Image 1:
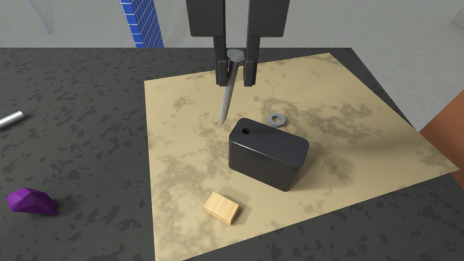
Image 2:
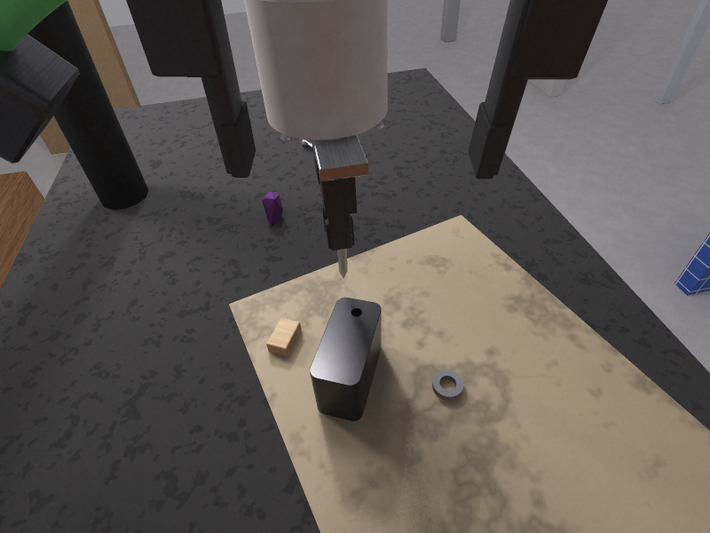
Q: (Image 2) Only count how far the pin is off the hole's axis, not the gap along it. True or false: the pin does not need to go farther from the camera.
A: True

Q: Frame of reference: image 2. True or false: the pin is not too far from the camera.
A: False

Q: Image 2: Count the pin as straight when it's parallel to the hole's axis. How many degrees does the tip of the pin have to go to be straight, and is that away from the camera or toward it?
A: 9°, toward the camera

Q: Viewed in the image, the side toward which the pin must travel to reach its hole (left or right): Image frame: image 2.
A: Right

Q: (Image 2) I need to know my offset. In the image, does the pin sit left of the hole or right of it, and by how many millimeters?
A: Left of it, 6.8 mm

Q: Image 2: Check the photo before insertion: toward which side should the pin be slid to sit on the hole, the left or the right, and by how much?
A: The right, 6.8 mm
